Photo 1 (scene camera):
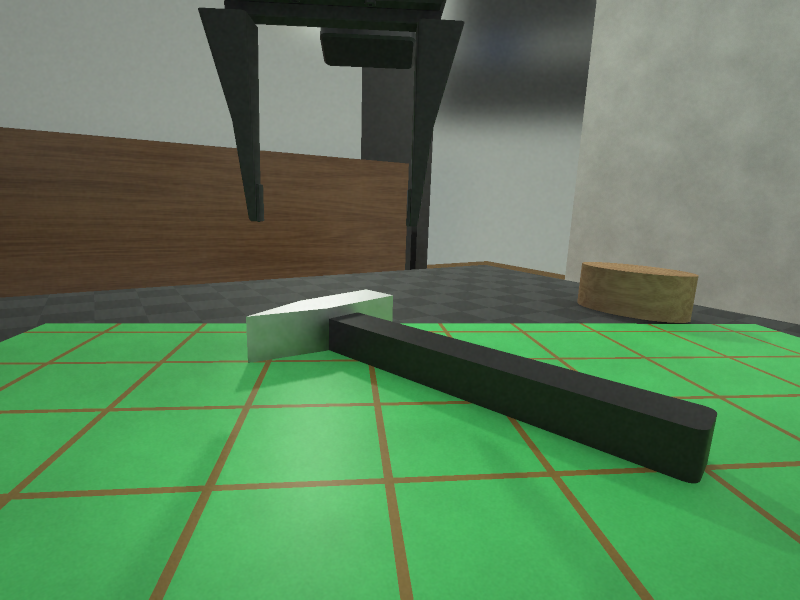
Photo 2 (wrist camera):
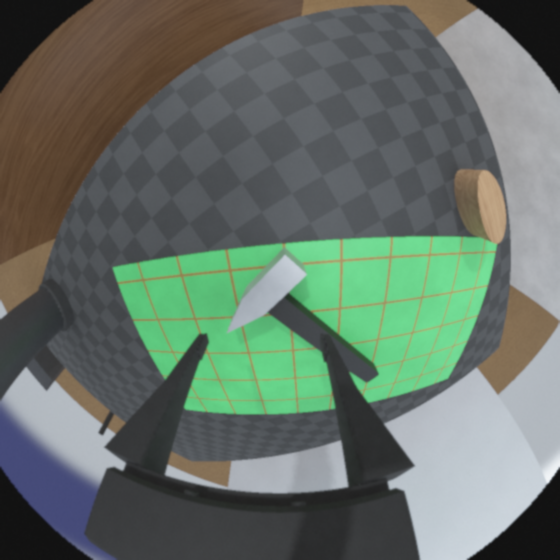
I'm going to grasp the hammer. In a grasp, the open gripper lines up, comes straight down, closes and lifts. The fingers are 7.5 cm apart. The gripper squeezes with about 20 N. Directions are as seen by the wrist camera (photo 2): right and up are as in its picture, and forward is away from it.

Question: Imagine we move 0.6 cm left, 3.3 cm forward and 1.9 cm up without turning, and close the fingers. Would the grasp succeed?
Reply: No.

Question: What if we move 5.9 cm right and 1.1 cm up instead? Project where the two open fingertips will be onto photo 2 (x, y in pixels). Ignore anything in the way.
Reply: [295, 324] and [397, 318]
